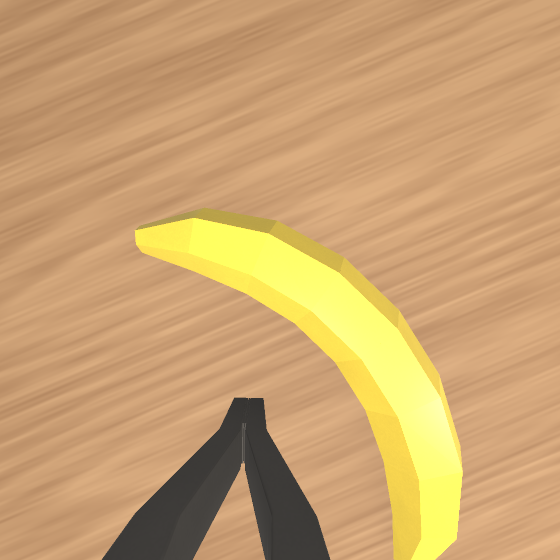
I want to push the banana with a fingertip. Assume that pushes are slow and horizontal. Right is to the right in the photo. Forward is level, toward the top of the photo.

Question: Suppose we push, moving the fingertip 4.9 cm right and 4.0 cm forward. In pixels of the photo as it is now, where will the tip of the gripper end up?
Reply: (368, 316)

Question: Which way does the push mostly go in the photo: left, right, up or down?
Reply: right

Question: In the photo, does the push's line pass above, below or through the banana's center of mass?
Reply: Above it

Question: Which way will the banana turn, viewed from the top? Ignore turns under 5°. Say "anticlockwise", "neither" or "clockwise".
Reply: clockwise
